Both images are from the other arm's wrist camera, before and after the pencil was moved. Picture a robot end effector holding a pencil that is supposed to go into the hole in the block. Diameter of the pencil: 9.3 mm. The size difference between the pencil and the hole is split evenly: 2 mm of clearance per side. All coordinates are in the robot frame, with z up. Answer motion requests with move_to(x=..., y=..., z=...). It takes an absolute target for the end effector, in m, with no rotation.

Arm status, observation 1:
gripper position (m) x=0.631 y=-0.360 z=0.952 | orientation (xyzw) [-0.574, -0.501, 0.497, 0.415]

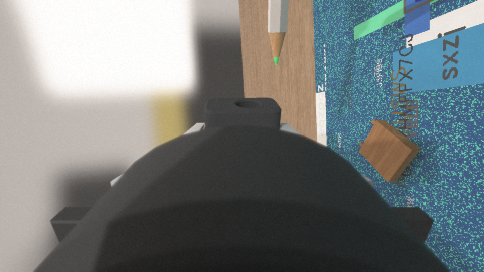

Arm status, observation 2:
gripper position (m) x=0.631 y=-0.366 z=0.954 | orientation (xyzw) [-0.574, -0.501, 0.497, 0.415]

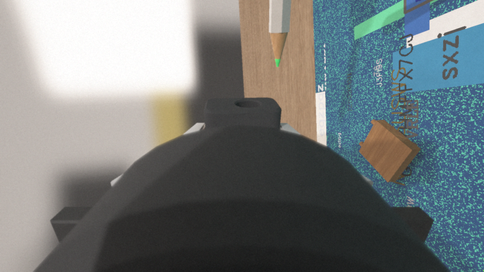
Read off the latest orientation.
[-0.574, -0.501, 0.497, 0.415]
